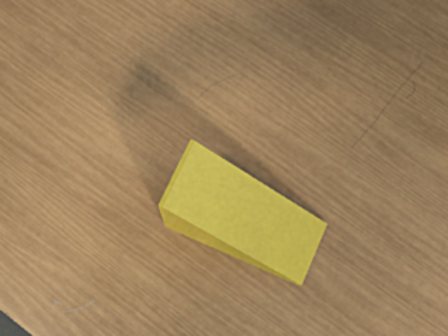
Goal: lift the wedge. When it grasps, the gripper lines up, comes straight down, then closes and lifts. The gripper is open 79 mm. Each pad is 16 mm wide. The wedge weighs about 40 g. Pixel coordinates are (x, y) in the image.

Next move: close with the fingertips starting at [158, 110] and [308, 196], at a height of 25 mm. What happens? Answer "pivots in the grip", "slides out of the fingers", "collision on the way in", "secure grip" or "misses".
slides out of the fingers
